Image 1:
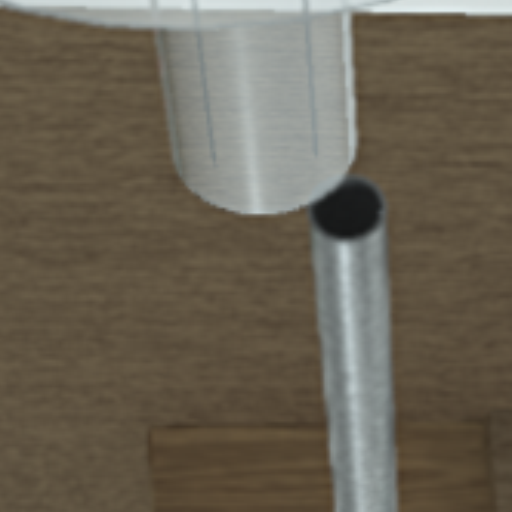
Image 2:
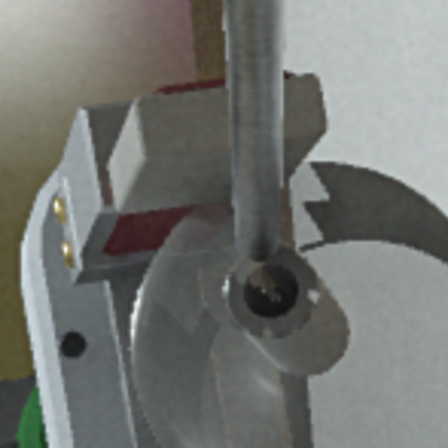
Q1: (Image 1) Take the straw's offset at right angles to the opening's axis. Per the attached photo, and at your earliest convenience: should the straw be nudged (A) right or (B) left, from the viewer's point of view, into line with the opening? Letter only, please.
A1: B
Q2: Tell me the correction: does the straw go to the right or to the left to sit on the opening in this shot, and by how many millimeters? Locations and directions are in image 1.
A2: To the left, 5 millimeters
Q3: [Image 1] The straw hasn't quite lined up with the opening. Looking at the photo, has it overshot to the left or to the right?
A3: It has overshot to the right.
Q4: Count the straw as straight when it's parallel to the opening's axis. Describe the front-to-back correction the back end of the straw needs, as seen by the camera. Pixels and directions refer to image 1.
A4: Leaning toward the camera
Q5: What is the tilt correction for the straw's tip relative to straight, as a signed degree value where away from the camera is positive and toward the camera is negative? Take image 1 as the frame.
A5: +10°
